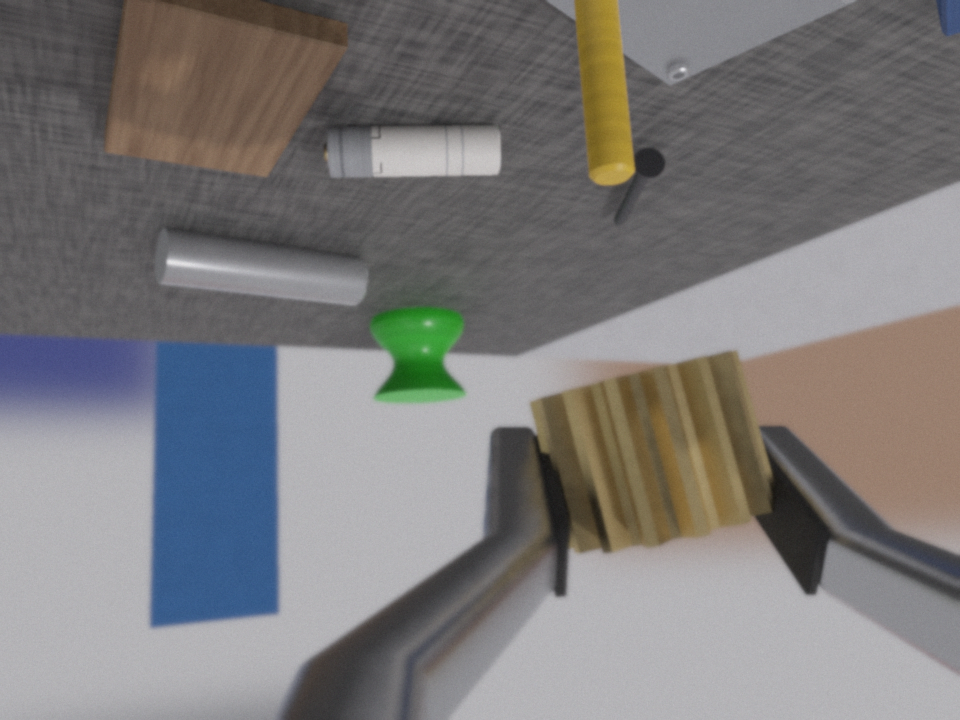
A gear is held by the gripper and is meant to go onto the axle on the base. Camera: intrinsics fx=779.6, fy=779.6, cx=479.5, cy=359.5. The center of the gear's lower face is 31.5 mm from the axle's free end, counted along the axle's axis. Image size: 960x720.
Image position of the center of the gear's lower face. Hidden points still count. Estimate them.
(630, 376)
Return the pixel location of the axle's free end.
(612, 177)
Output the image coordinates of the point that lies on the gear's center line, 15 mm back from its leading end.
(657, 477)
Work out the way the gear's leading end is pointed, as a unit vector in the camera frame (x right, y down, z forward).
[-0.24, -0.97, 0.10]
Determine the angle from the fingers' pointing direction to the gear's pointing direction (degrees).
65
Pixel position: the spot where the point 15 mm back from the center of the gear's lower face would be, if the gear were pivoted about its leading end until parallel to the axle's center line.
(640, 480)
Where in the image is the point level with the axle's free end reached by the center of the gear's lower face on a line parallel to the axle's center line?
(612, 175)
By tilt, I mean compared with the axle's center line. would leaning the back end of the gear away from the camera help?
no
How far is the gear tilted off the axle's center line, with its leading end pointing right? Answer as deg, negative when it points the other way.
-9
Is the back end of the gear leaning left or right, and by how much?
Right, 9°
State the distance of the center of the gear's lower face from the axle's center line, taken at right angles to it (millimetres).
1.0
